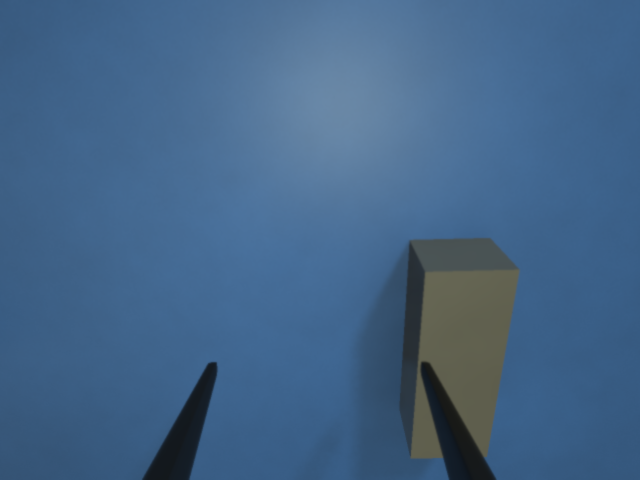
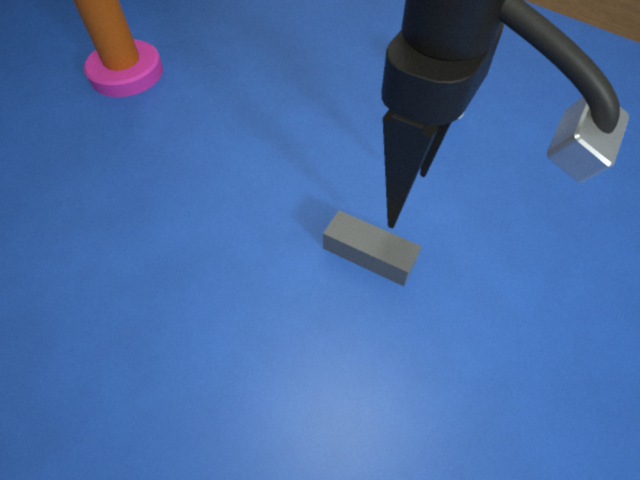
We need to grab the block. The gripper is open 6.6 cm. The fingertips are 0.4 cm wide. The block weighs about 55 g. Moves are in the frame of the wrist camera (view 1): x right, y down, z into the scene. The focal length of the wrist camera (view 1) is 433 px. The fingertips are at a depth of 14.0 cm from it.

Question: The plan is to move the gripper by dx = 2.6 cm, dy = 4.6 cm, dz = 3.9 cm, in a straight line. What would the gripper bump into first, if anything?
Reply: The block

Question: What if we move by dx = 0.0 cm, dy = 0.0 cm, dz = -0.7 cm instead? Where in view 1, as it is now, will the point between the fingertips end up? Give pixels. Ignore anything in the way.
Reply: [318, 372]

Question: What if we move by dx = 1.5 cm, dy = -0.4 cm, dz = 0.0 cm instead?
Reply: [364, 354]

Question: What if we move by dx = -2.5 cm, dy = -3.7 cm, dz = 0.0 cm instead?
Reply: [241, 251]

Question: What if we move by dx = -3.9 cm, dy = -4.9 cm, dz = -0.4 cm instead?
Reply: [195, 214]
